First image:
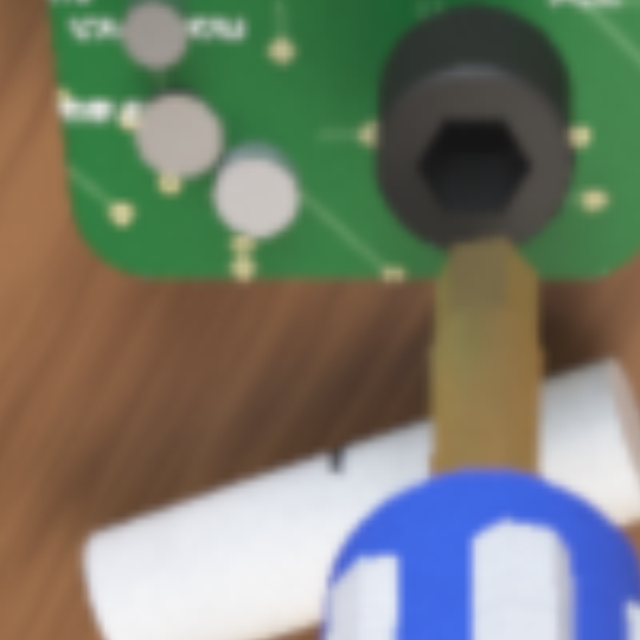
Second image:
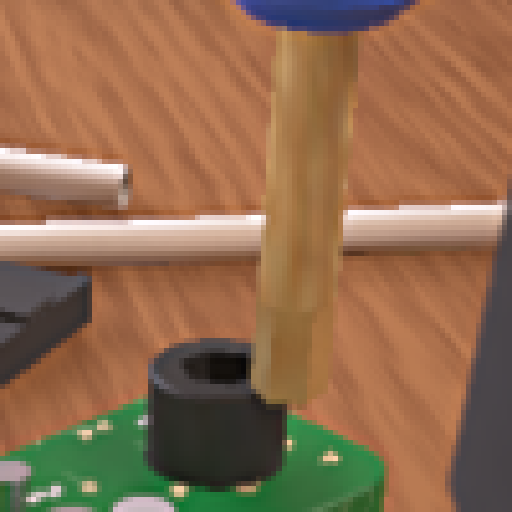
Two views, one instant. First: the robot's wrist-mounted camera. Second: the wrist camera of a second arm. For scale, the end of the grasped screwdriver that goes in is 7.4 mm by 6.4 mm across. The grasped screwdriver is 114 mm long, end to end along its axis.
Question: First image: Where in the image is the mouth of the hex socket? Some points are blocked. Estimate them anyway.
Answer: (474, 166)
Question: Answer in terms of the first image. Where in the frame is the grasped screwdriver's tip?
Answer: (486, 278)
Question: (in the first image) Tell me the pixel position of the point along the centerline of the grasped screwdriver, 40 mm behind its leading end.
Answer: (486, 609)
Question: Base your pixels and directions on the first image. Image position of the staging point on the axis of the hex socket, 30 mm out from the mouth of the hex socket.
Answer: (470, 401)
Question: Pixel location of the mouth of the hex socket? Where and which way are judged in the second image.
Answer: (219, 367)
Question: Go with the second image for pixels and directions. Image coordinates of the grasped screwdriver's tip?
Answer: (288, 392)
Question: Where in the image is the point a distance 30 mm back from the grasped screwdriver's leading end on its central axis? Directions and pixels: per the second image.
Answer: (314, 85)
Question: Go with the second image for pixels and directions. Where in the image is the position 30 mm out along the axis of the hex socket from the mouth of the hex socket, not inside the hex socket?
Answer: (239, 65)
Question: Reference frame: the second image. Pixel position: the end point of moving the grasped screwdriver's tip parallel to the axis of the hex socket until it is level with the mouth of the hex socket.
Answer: (288, 394)
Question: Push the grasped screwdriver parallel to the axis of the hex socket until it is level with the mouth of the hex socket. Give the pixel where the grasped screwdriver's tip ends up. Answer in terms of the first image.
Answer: (486, 277)
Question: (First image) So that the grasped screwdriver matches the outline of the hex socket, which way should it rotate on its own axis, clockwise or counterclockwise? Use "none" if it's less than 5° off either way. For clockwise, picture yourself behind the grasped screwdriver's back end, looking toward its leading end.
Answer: Clockwise
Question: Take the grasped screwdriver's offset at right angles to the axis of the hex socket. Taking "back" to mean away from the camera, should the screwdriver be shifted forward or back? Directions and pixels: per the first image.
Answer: forward
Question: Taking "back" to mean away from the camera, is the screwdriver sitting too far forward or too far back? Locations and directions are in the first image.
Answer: too far back
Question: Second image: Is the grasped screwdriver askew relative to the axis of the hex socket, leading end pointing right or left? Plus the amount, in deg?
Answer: Left, 0.1°
